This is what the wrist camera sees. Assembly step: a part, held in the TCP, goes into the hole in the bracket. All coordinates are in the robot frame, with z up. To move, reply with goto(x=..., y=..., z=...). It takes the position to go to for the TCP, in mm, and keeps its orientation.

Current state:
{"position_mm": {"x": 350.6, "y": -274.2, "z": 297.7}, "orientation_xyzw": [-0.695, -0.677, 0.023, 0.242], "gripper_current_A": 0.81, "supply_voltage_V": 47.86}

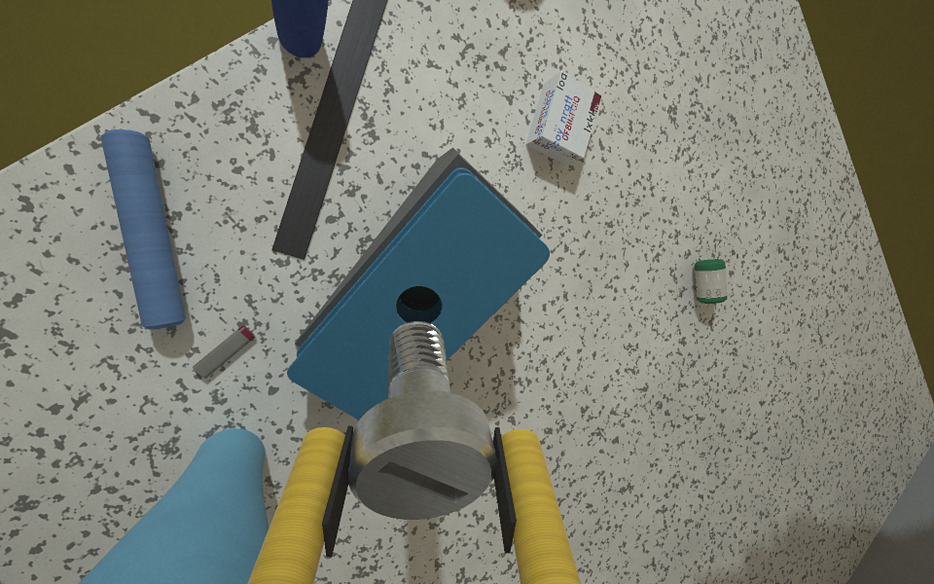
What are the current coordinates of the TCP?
{"x": 350.6, "y": -274.2, "z": 297.7}
